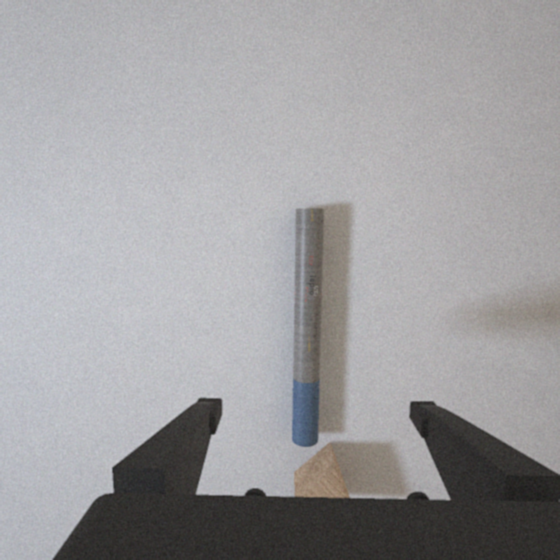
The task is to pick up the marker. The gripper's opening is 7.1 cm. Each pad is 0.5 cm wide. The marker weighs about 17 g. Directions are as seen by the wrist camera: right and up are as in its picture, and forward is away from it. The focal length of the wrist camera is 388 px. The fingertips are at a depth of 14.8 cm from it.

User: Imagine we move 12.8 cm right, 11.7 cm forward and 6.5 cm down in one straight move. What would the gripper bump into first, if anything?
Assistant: The table
